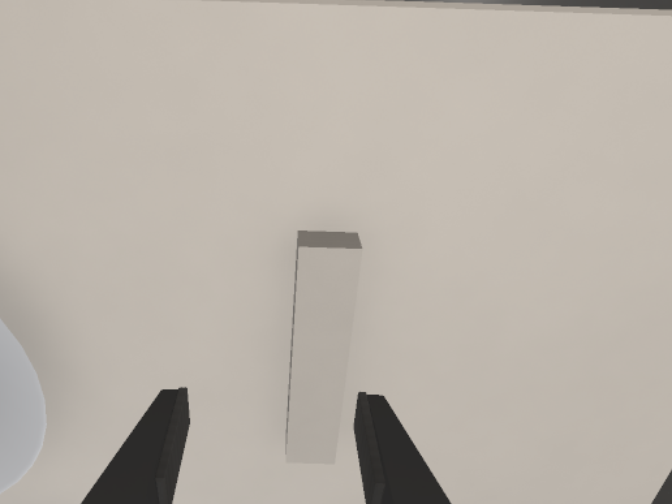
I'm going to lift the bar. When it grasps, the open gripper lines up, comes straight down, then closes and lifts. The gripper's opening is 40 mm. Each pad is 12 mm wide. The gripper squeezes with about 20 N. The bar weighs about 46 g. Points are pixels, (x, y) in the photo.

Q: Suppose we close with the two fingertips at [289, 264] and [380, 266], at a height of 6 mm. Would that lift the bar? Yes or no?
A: Yes
